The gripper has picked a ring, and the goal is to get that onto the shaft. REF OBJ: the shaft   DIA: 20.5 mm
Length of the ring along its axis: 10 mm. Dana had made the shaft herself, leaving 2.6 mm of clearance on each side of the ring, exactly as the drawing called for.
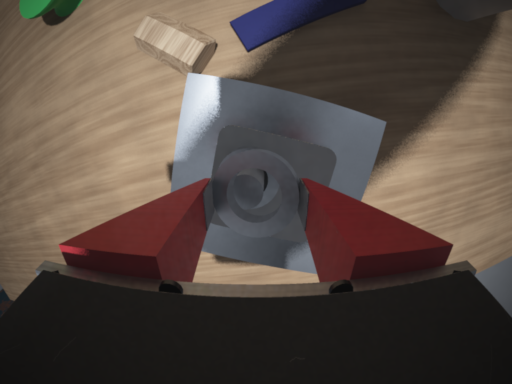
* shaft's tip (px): [244, 192]
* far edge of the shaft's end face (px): [241, 209]
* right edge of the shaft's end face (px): [262, 196]
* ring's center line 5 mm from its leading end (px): [255, 193]
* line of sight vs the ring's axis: 19°
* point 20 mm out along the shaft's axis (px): [240, 207]
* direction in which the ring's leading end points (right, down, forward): [0.22, -0.25, 0.94]
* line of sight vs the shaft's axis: 21°
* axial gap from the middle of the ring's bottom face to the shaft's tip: 0.0127 m
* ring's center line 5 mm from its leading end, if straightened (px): [257, 194]
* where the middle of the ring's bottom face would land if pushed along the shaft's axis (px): [259, 182]
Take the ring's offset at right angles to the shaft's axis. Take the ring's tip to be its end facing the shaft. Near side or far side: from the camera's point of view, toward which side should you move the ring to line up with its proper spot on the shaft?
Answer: Far side
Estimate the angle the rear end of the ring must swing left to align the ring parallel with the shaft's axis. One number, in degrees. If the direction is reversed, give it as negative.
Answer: -10
